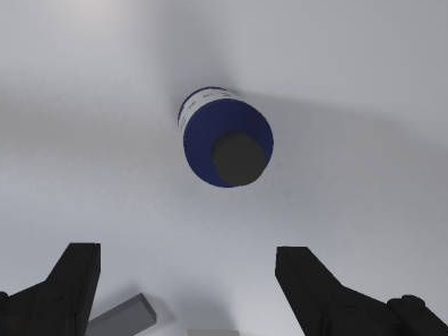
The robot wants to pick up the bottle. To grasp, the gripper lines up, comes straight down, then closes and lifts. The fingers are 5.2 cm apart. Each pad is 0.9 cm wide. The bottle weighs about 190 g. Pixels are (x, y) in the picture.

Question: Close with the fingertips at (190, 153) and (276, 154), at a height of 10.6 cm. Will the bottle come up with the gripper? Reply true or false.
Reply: true
